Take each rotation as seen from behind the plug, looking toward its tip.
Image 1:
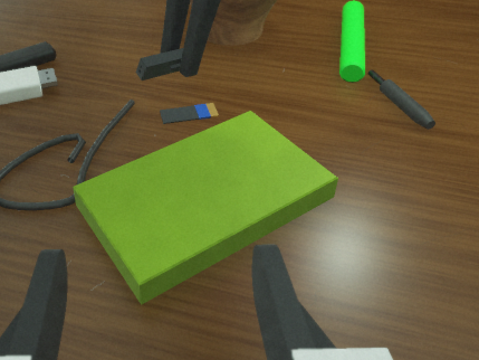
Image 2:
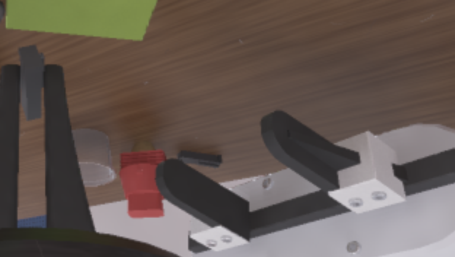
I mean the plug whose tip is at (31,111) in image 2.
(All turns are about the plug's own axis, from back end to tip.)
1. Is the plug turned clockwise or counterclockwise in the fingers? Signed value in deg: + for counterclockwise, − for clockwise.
15
